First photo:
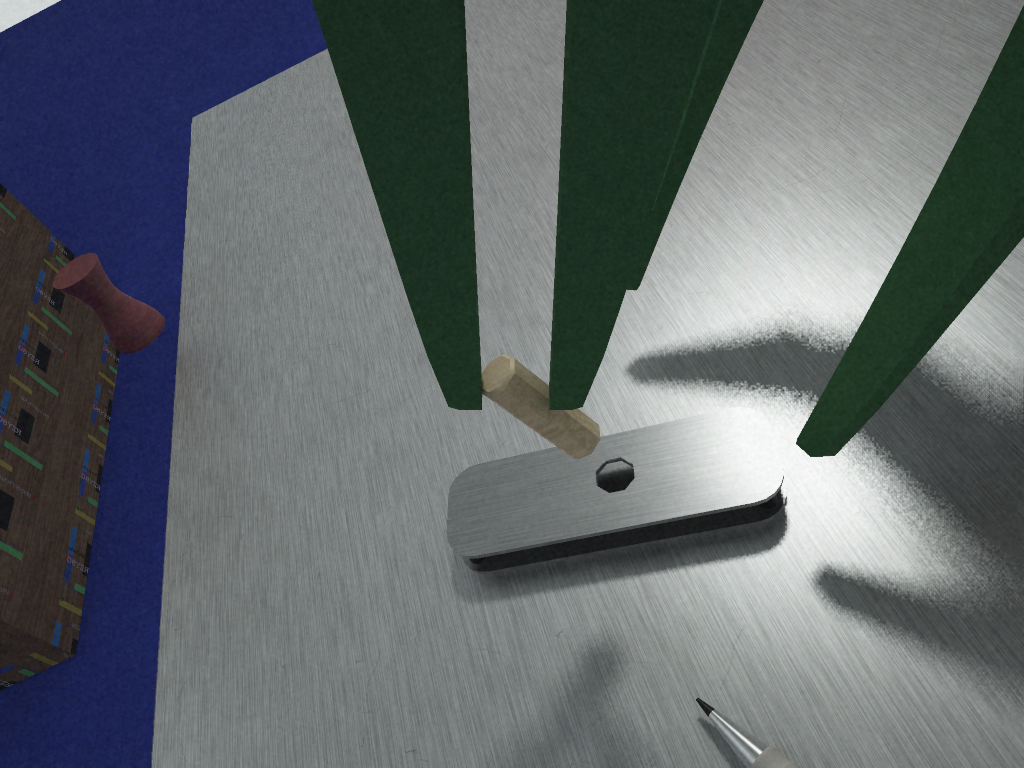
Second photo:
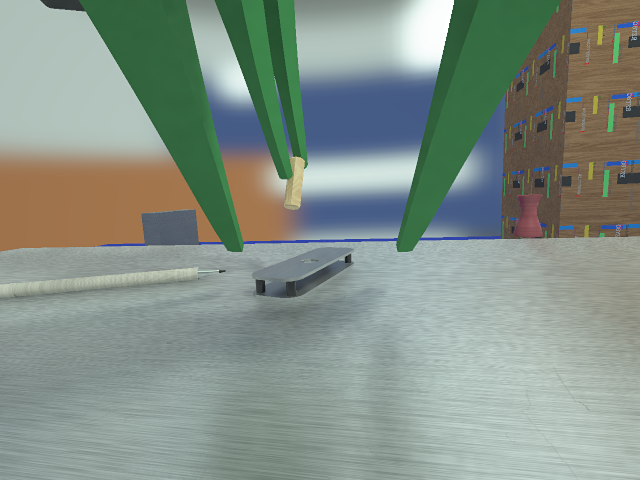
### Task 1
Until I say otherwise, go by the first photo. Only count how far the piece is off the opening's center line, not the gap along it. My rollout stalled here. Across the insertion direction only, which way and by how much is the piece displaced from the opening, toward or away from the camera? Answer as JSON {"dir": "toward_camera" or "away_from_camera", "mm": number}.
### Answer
{"dir": "toward_camera", "mm": 11}

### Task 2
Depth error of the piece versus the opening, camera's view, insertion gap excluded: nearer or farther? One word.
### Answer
nearer

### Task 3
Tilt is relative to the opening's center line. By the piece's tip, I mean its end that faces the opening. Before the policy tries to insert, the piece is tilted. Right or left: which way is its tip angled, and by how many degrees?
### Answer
Right, 19 degrees
